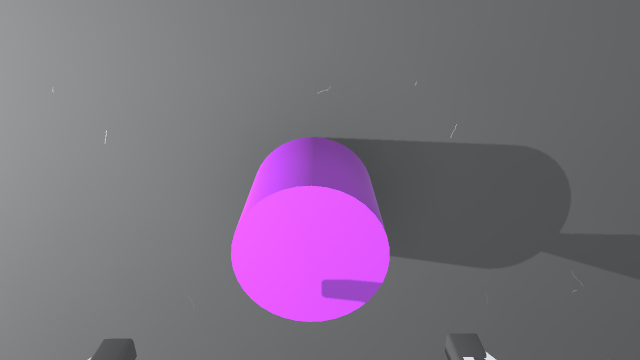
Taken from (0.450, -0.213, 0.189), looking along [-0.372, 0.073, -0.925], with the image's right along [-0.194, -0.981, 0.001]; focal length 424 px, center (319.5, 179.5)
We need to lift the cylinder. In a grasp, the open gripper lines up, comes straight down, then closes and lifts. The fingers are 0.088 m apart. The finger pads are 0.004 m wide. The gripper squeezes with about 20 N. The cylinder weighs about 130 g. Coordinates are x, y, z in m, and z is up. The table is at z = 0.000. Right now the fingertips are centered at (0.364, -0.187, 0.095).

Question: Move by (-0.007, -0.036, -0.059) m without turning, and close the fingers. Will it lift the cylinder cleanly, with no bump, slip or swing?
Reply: No

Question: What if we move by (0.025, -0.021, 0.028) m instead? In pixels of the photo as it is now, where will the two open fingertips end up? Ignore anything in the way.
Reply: (133, 340) and (580, 334)
